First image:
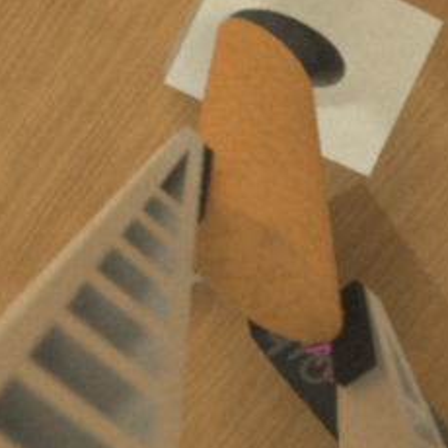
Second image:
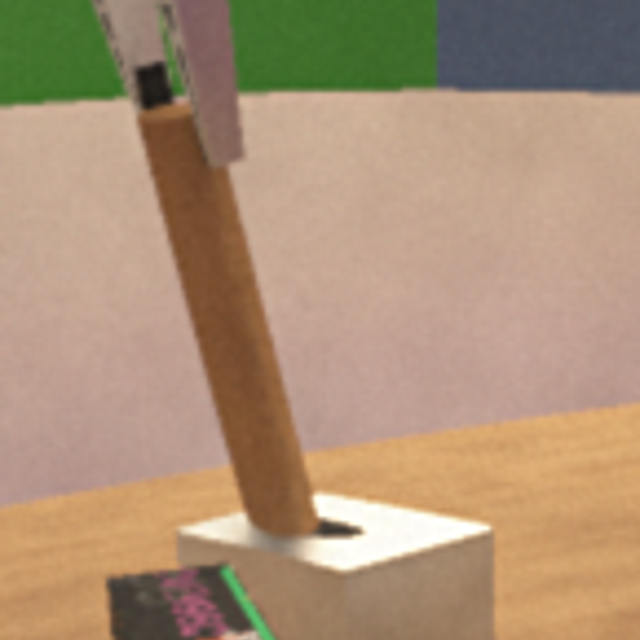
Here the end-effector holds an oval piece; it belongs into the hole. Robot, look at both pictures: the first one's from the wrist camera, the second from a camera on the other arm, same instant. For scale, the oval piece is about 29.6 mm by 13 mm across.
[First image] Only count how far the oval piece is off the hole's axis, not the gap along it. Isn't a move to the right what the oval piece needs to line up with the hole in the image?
Yes

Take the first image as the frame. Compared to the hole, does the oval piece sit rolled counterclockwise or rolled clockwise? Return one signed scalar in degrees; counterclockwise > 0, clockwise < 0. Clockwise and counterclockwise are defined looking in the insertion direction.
-19

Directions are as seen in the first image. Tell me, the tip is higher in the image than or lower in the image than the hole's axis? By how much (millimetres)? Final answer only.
3.7 mm lower

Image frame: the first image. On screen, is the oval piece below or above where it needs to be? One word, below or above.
below

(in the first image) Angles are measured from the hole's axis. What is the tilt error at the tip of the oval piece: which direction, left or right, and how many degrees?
Right, 7°

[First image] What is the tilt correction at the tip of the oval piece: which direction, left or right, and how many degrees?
Left, 7°
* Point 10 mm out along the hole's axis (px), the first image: [292, 52]
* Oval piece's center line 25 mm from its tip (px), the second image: [252, 409]
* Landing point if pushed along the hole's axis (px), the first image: [264, 64]
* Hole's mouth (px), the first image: [286, 48]

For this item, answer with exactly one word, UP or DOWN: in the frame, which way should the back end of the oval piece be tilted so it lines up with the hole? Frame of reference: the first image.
UP

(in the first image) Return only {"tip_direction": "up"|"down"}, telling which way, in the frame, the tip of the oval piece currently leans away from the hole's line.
{"tip_direction": "up"}
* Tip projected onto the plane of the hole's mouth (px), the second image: [282, 529]
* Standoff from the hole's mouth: 2.9 mm
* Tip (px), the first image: [266, 65]
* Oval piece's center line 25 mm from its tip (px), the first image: [265, 104]
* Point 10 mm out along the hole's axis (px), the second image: [309, 481]
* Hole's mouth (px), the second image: [311, 526]
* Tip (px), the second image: [281, 516]

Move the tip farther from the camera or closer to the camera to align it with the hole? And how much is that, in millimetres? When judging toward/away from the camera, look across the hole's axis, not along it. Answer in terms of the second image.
1.2 mm farther

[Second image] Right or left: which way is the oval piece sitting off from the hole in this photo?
left

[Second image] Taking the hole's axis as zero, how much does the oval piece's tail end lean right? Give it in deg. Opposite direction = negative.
-11

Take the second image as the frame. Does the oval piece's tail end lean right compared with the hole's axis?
No
